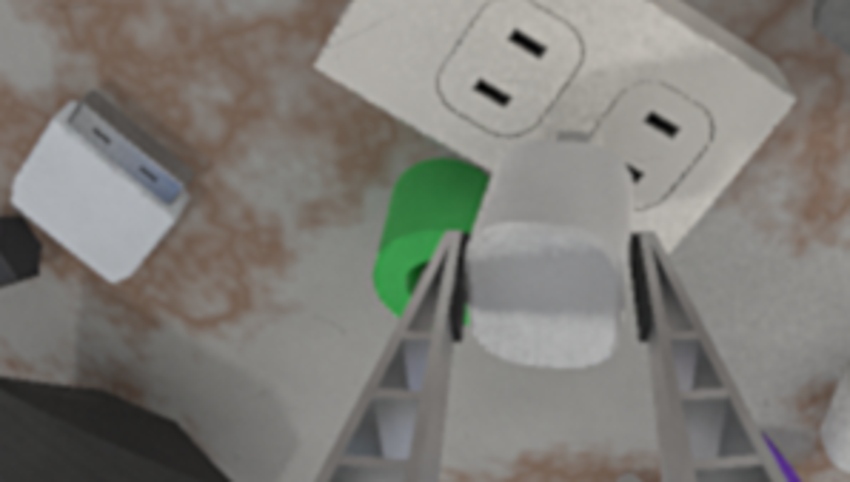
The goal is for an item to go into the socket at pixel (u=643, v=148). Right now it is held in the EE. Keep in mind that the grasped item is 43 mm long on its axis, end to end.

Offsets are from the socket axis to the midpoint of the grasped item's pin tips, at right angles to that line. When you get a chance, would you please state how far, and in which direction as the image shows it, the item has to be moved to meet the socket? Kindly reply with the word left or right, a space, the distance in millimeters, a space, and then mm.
right 14.3 mm

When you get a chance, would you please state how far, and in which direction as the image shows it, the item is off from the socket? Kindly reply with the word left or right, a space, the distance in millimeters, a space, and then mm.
left 14.3 mm

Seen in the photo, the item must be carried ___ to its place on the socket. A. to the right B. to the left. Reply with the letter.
A

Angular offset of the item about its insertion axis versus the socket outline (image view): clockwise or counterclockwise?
counterclockwise

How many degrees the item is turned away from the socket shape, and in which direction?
34.1° counterclockwise

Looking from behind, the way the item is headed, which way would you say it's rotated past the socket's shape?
Counterclockwise.

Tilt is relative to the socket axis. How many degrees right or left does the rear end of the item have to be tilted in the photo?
10.5° right.

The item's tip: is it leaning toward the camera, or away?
toward

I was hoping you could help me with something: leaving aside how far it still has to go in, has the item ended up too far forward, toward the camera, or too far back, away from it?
forward

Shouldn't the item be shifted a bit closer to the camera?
No

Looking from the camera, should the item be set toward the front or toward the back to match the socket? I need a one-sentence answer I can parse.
It should be set toward the back.
